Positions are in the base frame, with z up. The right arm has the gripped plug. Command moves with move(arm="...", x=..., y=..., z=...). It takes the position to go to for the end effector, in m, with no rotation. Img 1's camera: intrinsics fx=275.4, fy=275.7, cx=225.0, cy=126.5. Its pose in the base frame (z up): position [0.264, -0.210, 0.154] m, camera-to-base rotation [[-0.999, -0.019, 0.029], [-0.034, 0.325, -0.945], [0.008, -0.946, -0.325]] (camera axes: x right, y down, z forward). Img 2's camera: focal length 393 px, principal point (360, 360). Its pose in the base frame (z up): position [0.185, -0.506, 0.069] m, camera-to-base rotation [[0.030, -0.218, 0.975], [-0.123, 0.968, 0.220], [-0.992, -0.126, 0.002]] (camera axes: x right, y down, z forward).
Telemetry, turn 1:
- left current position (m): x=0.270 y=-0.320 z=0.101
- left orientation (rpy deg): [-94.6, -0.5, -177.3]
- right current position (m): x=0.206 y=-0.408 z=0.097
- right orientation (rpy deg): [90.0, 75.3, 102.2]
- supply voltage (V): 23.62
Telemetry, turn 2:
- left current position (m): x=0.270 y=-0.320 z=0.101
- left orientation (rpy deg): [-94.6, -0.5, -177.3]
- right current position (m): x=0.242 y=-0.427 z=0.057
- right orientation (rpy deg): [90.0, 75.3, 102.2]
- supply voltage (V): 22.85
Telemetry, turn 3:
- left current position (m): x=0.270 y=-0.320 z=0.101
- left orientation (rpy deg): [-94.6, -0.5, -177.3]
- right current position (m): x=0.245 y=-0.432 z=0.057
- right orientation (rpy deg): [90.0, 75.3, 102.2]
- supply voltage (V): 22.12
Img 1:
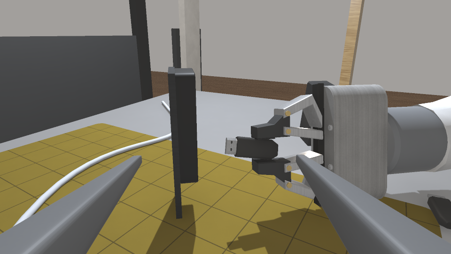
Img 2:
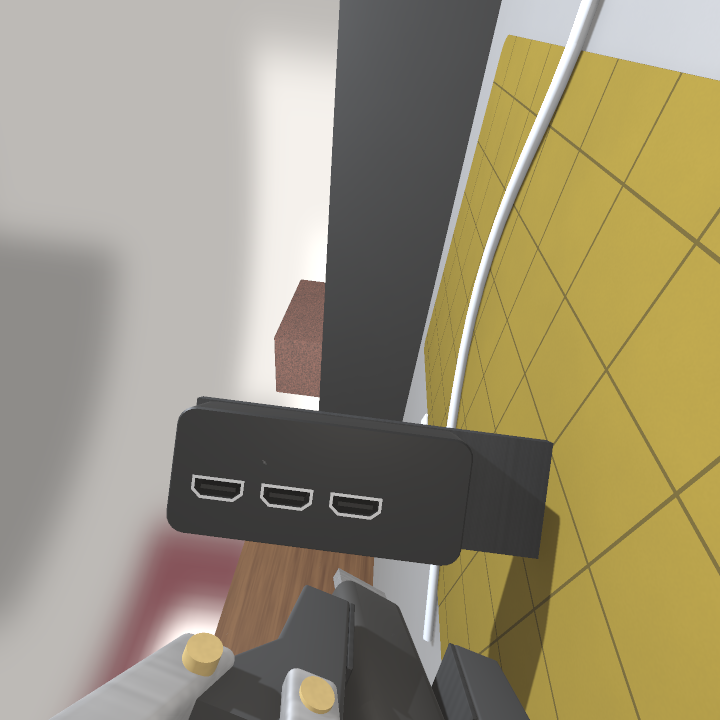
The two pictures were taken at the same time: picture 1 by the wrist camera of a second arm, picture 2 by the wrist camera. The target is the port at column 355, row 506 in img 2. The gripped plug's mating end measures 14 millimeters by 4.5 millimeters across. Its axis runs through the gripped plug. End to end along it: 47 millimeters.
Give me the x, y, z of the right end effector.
x=0.245 y=-0.432 z=0.057

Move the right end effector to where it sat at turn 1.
move(arm="right", x=0.206, y=-0.408, z=0.097)

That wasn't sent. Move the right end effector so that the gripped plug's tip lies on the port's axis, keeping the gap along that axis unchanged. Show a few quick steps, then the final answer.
Now at x=0.245 y=-0.432 z=0.057
Move by x=0.002 y=-0.011 z=0.002
x: 0.245 + 0.002 = 0.247
y: -0.432 - 0.011 = -0.443
z: 0.057 + 0.002 = 0.059
=> move(arm="right", x=0.247, y=-0.443, z=0.059)
